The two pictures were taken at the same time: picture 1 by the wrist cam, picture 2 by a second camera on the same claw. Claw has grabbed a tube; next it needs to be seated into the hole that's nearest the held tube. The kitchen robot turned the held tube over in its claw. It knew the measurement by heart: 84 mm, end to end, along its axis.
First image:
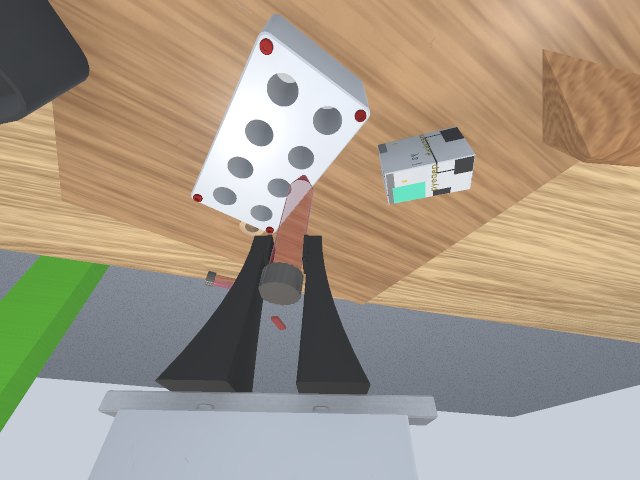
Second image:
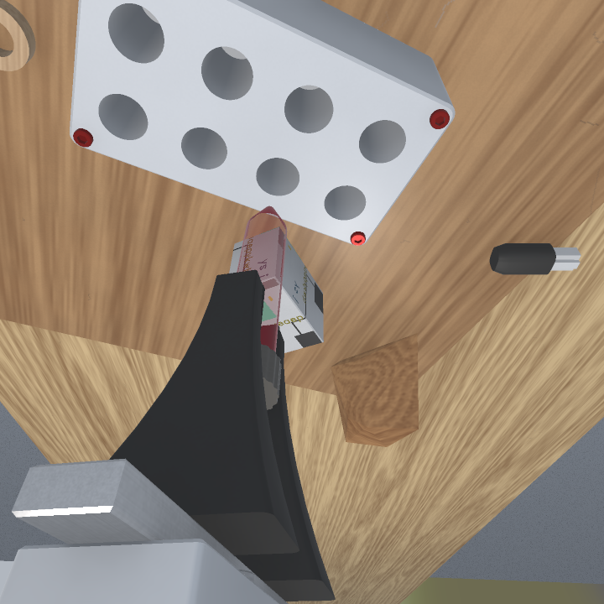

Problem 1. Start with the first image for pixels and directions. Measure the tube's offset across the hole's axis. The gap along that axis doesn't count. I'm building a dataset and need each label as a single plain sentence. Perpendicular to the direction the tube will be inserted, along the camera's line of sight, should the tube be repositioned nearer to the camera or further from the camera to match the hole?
It should be repositioned nearer to the camera.
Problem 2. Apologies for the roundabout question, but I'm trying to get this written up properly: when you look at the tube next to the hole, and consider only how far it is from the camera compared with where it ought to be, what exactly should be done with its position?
Move it closer to the camera
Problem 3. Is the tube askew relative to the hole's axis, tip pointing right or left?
Right
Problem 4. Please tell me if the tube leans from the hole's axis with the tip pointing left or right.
Right
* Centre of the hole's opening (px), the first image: (301, 158)
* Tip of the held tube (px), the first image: (304, 177)
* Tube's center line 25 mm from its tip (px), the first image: (298, 203)
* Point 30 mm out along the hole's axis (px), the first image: (297, 185)
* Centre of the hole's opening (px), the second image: (277, 177)
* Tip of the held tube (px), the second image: (269, 210)
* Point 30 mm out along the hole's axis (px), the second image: (273, 224)
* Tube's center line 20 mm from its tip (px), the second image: (264, 241)
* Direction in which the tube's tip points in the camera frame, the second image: [0.03, -0.69, 0.72]
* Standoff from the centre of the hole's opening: 17.3 mm
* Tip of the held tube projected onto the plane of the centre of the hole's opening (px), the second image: (272, 184)
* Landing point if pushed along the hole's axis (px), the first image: (305, 161)
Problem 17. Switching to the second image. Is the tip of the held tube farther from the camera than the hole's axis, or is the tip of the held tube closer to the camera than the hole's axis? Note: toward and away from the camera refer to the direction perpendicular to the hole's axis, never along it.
Farther
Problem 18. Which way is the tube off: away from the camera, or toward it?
away
